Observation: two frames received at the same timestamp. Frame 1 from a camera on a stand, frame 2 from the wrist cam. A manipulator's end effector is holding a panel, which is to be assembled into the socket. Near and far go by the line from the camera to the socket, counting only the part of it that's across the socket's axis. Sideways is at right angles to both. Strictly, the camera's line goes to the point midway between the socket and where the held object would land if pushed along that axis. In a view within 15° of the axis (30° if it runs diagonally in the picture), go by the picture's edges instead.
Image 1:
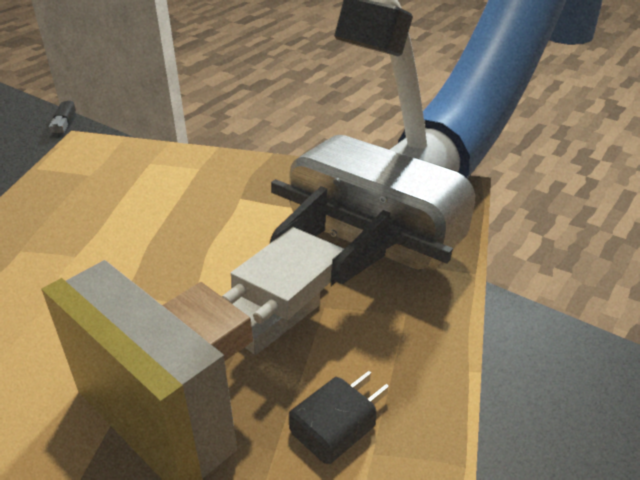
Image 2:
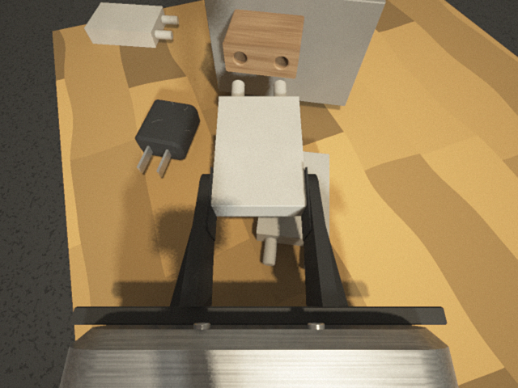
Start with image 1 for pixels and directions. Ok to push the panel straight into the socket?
Not yet. Tilt the panel's back end 3.9 degrees down in the image and 9.4 degrees towards the camera, pivoting on its tip. Shift the panel 4 mm up in the image and 5 mm towards the camera. Then slide it straight in.
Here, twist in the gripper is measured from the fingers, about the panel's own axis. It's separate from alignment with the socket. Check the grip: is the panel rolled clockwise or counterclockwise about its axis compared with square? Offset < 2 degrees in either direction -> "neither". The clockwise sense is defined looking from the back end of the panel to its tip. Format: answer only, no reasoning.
neither
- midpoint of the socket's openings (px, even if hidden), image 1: (226, 311)
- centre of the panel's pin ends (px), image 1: (240, 310)
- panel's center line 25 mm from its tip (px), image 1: (270, 286)
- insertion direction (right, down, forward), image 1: [-0.69, 0.45, -0.56]
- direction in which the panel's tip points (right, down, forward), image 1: [-0.57, 0.45, -0.69]
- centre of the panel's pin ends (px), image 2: (258, 84)
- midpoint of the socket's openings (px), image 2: (260, 61)
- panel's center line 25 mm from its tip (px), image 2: (258, 122)
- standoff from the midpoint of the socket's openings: 10 mm
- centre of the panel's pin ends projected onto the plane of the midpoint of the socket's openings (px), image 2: (261, 72)
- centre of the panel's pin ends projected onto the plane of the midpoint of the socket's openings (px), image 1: (226, 319)
